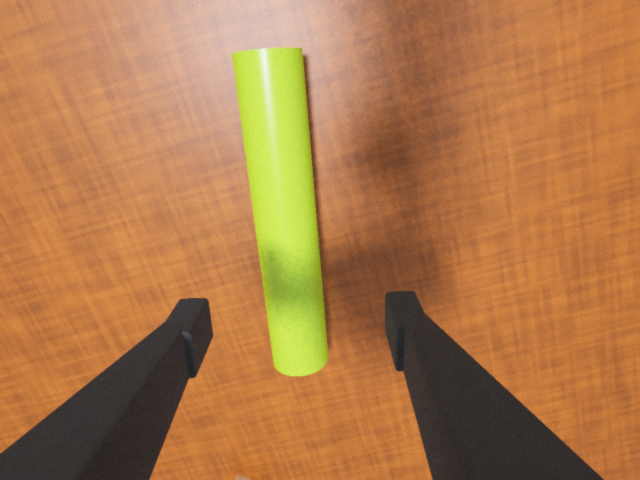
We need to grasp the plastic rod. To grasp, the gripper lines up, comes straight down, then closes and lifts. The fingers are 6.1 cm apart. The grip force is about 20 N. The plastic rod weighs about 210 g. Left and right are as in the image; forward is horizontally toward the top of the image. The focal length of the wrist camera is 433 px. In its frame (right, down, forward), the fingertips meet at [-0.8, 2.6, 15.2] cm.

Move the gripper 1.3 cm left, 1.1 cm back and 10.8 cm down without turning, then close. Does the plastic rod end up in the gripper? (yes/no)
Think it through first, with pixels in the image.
Open fingertips: [234, 241] and [336, 238]
Their height above the table: 3.7 cm
Way in: clear.
The fingers overlap it by 0.2 cm from their tips.
They meet a corner or a slope.
That's too steep for friction to hold.
Answer: no
